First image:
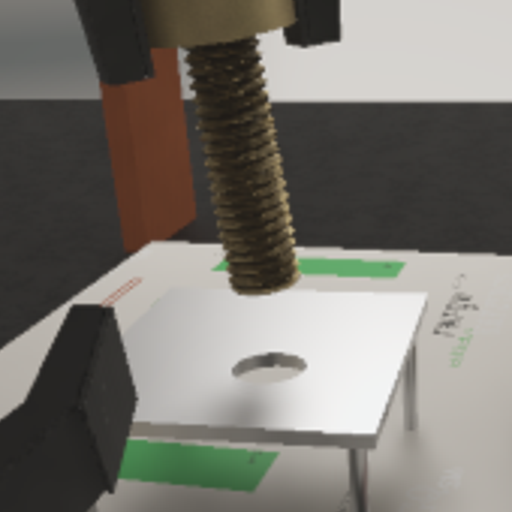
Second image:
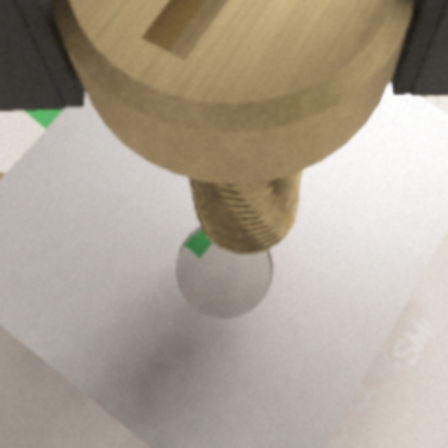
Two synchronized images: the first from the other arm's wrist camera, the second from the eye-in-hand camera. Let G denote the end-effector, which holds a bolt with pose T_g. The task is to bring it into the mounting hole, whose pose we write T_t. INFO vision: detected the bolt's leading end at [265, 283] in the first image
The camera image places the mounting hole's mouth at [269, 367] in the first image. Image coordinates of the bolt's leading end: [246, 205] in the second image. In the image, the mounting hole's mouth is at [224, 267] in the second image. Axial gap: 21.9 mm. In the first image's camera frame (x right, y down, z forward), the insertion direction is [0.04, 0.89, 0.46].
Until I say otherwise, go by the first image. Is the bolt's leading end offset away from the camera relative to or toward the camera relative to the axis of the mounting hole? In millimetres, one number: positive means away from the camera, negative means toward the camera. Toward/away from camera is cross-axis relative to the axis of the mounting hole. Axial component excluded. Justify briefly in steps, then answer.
The first image: bottom at [265, 283], mounting hole at [269, 367]
The second image: bottom at [246, 205], mounting hole at [224, 267]
Let g be the gap along the axis, d the offset away from the first image's camera, and s the offset to the right in the first image
s ≈ 1.0 mm
In the first image it looks 23.0 mm out along the axis: 0.91 g + 0.4 d = 23.0
In the second image it looks 12.0 mm out along the axis: 0.23 g + 0.97 d - 0.11 s = 12.0
Solving: g = 22.1 mm, d = 7.2 mm
Answer: 7.2
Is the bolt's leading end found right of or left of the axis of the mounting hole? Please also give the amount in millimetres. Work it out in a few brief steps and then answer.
Bottom at [265, 283], mounting hole at [269, 367]
Gap along the axis ≈ 21.9 mm
Pushed straight in, it lands at [272, 357]
Its miss has a component of 3.7 px right
Scale that way ≈ 3.59 px/mm
Offset = 3.7 / 3.59 = 1.0 mm
Answer: Right, 1.0 mm
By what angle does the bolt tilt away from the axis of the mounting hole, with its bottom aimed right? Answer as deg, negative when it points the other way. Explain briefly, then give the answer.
Bottom at [265, 283]
50 mm back along its center line: [230, 96]
If it were straight, that would be at [248, 93]
The difference has a component of 18.3 px left
At about 4.01 px/mm, that's 18.3 / 4.01 = 4.6 mm
Its rear end leans asin(4.6 / 50) = 5° that way, so its bottom points right
Answer: 5
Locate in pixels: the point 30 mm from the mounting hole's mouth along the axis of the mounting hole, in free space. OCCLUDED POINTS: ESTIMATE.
[260, 263]
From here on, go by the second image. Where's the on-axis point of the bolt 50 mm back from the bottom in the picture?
[240, 89]
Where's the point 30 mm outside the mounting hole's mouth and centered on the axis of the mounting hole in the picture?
[232, 227]
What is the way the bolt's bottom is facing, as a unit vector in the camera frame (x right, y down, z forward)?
[0.00, 0.51, 0.86]
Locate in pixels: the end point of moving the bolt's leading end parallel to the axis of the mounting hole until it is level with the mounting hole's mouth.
[239, 236]
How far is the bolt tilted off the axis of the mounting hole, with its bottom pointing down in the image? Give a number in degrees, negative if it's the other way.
1
